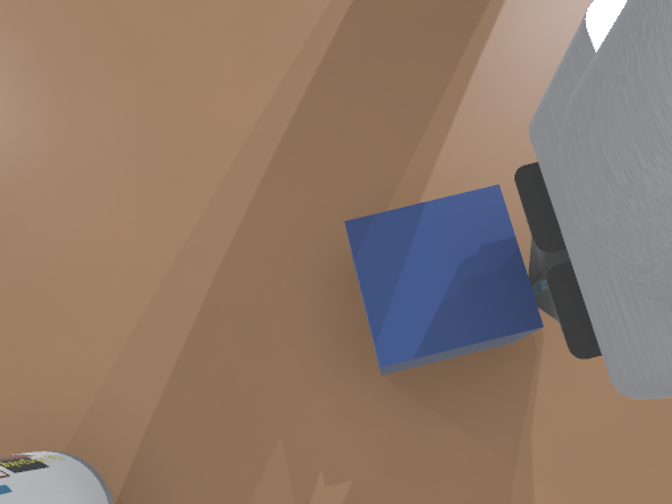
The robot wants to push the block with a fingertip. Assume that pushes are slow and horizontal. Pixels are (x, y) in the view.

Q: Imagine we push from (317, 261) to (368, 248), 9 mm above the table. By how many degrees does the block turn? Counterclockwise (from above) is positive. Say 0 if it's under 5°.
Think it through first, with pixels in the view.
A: In the view, it goes mostly right.
The center of mass is at (435, 287). Projected to the push's height, it's at (432, 295).
The push's line passes above the center of mass.
Pushing right, above the center of mass, turns it clockwise.
Answer: -12
